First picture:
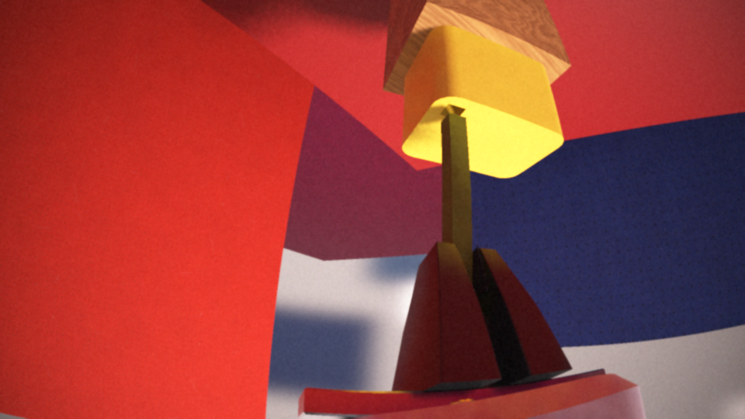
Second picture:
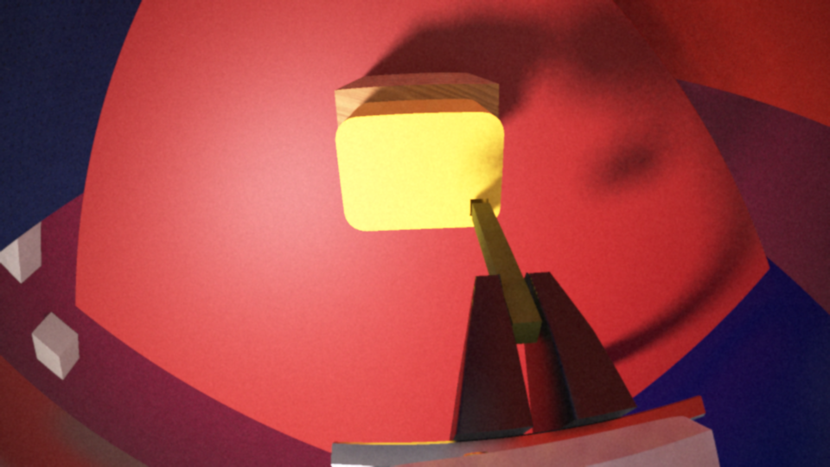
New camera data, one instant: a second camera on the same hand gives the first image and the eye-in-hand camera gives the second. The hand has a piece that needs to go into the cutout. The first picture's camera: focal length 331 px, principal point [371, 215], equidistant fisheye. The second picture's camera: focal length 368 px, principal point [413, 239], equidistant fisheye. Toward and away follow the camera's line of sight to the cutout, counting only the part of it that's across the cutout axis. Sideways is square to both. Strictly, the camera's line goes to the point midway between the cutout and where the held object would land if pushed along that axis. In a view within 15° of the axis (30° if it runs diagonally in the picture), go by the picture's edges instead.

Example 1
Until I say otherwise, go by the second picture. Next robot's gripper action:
It's lined up and straight, so guide it straight in.
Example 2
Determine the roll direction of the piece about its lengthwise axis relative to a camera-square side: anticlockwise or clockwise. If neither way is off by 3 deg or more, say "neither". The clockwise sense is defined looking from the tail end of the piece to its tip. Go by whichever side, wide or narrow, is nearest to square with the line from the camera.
Clockwise
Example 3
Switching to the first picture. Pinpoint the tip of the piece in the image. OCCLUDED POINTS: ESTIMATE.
[453, 120]
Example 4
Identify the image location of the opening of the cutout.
[452, 111]
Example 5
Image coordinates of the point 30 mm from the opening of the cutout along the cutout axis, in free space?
[455, 178]
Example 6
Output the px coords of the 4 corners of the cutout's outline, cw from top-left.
[448, 103], [466, 108], [457, 119], [439, 114]
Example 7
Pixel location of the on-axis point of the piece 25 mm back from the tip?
[455, 176]
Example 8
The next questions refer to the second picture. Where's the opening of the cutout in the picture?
[479, 207]
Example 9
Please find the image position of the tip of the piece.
[480, 211]
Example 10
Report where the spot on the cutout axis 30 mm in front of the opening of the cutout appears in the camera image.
[492, 240]
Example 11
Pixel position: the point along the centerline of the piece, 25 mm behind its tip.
[491, 239]
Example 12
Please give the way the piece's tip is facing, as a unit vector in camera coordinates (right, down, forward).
[0.00, -0.48, 0.88]
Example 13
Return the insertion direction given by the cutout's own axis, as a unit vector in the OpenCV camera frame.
[-0.01, -0.48, 0.88]
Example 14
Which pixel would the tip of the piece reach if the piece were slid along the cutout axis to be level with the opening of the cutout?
[479, 207]
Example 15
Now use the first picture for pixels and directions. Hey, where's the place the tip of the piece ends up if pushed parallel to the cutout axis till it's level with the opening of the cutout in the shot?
[452, 111]
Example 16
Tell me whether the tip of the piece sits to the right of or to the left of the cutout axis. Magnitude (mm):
0.0 mm
